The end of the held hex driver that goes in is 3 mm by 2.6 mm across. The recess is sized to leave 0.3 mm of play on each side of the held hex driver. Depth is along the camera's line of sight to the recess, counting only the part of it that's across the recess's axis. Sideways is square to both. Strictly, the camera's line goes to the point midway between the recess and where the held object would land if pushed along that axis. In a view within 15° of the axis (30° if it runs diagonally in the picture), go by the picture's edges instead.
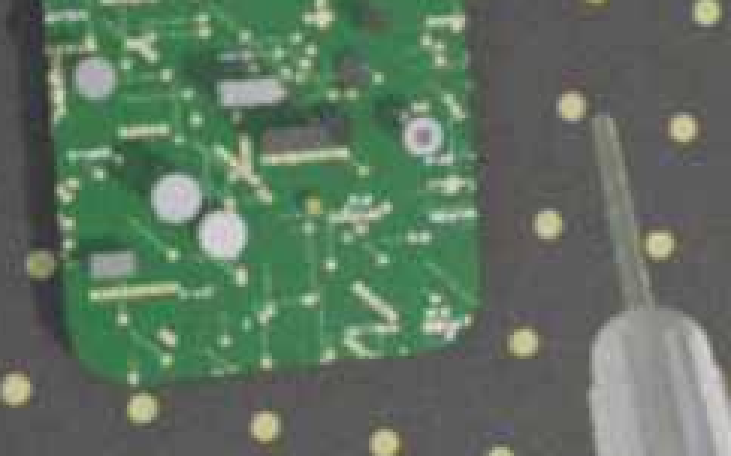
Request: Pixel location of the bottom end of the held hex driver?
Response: [602, 121]

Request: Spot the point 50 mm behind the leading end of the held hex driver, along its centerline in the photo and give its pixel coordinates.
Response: [629, 254]

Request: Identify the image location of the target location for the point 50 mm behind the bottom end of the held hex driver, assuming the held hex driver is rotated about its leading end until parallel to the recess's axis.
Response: [722, 158]

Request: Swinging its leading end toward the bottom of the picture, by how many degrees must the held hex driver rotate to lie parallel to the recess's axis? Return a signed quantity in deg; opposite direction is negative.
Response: 18.1

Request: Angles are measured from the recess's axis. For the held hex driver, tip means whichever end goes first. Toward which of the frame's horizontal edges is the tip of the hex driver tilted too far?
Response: Toward the top edge

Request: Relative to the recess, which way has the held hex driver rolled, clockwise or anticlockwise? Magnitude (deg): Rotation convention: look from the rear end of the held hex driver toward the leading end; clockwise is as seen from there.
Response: Hard to tell from this view: probably between 25.0 deg clockwise and 16.0 deg anticlockwise. A closer look or another angle would help.

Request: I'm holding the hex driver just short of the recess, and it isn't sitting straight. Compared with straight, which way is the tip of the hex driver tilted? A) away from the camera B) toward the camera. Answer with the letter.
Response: A

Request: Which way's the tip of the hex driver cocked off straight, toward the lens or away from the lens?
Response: Away

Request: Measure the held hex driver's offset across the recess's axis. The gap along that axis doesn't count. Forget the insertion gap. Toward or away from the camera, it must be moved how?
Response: Toward the camera

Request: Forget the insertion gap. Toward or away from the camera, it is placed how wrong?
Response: Too far away from the camera

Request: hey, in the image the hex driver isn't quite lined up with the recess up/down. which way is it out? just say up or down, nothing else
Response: up
